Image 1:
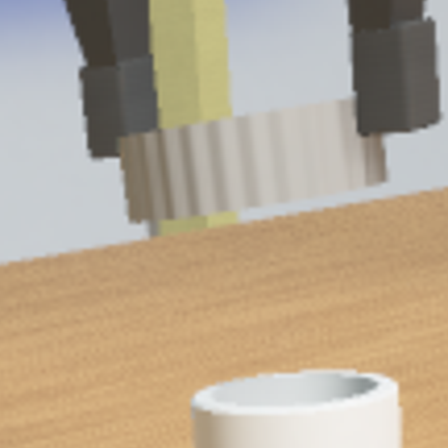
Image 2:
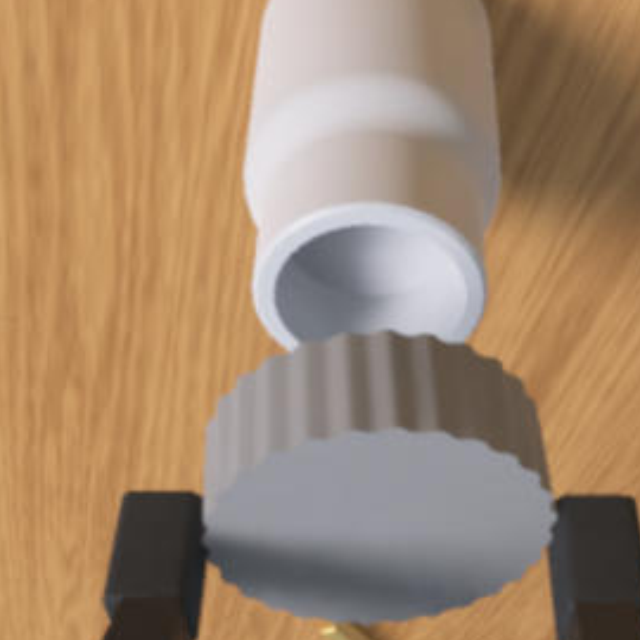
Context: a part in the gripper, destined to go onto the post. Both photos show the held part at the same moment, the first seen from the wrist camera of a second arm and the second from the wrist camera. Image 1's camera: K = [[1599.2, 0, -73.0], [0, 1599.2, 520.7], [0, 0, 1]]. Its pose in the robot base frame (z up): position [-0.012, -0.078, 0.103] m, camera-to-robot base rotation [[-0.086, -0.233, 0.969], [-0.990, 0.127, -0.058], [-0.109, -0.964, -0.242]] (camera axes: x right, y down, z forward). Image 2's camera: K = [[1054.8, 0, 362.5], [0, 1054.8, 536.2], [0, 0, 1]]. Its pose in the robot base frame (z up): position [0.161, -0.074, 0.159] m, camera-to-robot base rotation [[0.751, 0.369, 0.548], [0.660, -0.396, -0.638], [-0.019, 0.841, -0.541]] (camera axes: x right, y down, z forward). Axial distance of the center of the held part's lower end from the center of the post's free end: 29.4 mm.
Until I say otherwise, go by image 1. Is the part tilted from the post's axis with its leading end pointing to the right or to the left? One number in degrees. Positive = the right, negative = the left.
3
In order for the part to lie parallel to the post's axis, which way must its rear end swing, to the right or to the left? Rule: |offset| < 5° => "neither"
neither
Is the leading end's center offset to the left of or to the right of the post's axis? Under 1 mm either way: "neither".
left
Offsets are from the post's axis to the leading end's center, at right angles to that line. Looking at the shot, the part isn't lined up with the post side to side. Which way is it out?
Left
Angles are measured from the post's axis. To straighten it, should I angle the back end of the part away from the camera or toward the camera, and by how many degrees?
Toward the camera, 2 degrees
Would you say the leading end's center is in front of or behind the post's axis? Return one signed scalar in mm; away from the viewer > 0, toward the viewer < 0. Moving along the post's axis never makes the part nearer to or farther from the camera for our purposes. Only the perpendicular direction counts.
-4.6
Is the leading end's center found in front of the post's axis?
yes
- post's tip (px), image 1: (292, 389)
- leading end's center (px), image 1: (256, 202)
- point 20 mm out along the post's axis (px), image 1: (285, 260)
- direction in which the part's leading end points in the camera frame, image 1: [0.16, 0.97, 0.20]
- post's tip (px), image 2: (370, 300)
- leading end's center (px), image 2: (373, 448)
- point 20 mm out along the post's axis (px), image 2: (367, 416)
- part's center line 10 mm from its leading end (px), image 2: (378, 520)
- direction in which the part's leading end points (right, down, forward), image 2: [-0.05, -0.84, 0.55]
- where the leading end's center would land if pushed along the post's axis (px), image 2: (376, 266)
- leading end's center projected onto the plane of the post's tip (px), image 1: (267, 396)
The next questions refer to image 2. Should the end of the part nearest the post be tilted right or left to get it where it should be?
right
